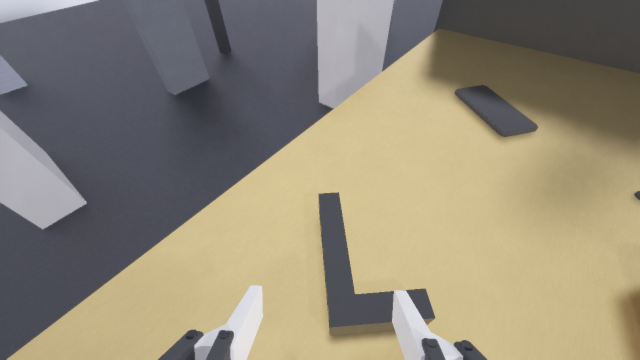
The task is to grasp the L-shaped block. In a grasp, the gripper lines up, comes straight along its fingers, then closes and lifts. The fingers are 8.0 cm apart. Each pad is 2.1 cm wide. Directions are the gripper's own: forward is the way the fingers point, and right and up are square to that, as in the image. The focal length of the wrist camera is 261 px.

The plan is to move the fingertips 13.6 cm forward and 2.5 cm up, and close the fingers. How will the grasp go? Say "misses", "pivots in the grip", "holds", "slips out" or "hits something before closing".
misses

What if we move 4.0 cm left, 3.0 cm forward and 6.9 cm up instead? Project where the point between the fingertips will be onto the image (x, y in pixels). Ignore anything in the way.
[270, 182]

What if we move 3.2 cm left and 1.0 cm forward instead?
[277, 292]
